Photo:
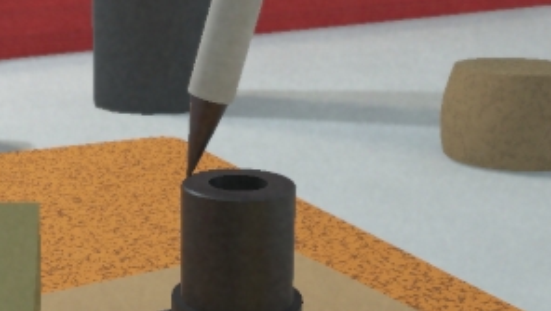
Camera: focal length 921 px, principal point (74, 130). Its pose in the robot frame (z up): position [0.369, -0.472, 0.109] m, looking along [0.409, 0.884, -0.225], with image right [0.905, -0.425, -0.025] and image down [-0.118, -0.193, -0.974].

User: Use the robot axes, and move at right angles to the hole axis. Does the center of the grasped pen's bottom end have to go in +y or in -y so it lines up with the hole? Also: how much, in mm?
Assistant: -y, 3.2 mm
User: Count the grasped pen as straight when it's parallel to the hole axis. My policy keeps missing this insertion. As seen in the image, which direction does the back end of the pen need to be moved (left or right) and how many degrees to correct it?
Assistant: Left, 14 degrees
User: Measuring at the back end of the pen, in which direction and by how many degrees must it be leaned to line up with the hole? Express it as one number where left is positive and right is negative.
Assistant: +14°
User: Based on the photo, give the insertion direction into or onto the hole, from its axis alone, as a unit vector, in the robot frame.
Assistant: [0.00, 0.00, -1.00]
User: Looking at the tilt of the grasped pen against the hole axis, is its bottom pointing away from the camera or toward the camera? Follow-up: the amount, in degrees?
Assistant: Away, 3°
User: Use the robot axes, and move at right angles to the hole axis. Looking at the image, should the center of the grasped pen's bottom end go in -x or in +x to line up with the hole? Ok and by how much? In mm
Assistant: +x, 9.8 mm
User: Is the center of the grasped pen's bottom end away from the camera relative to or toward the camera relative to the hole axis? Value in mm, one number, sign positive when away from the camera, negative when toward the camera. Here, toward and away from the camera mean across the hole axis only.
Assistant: -2.7
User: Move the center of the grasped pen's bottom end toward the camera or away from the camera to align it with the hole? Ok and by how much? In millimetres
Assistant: Away, 2.7 mm
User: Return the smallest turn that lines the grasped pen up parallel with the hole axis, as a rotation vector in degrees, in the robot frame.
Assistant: [-10, -11, 0]
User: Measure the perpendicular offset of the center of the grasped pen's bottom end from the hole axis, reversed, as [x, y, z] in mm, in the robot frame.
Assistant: [9.8, -3.2, 0.0]
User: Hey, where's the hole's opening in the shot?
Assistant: (238, 182)
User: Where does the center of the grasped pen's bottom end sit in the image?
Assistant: (188, 176)
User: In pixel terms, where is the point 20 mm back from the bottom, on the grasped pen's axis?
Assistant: (214, 82)
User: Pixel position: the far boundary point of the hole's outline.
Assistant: (237, 174)
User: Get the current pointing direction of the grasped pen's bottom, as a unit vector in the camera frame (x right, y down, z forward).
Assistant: [-0.22, 0.93, 0.30]
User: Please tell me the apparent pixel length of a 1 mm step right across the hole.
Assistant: 5.0
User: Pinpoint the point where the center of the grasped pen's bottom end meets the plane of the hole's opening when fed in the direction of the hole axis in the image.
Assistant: (188, 185)
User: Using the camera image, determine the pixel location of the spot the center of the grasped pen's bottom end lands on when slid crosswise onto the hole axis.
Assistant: (238, 173)
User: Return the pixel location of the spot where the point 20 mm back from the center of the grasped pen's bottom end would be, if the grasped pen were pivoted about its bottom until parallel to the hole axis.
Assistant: (188, 78)
